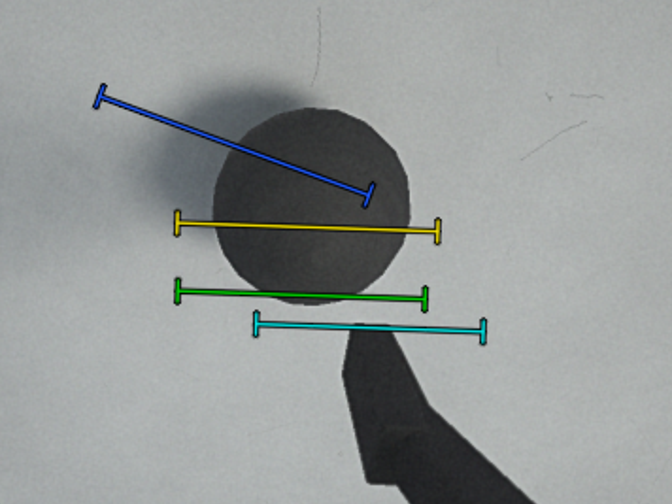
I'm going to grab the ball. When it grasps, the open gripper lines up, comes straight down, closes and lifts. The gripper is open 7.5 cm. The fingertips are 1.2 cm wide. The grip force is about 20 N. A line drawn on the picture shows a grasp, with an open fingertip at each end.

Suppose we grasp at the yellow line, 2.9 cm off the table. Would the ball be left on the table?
No.
